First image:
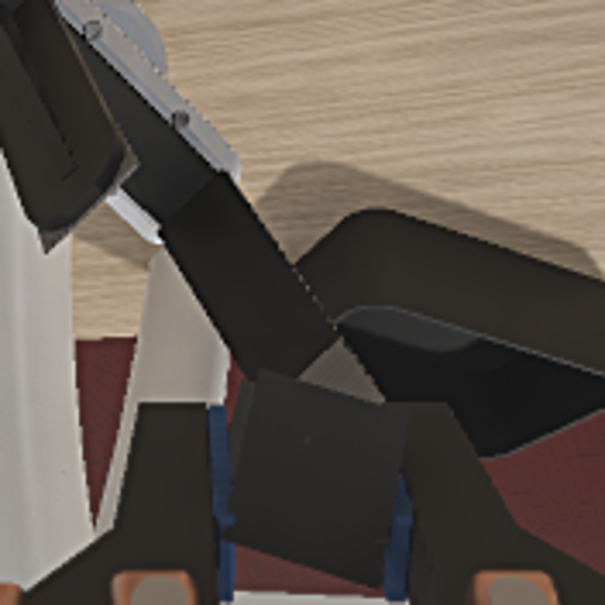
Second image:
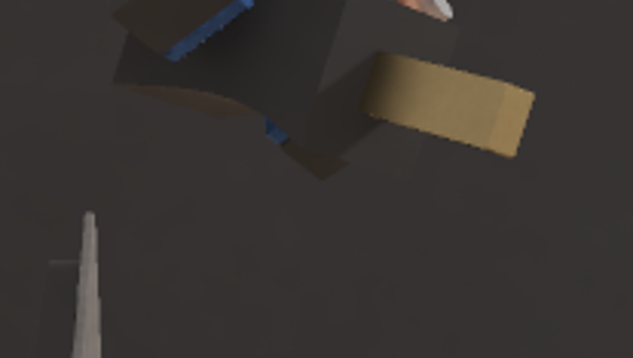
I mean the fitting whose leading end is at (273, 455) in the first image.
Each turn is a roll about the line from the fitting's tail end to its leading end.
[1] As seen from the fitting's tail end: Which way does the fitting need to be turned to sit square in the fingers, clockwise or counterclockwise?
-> counterclockwise
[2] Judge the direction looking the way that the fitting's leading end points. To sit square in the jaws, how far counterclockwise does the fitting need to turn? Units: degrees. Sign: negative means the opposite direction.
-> 16
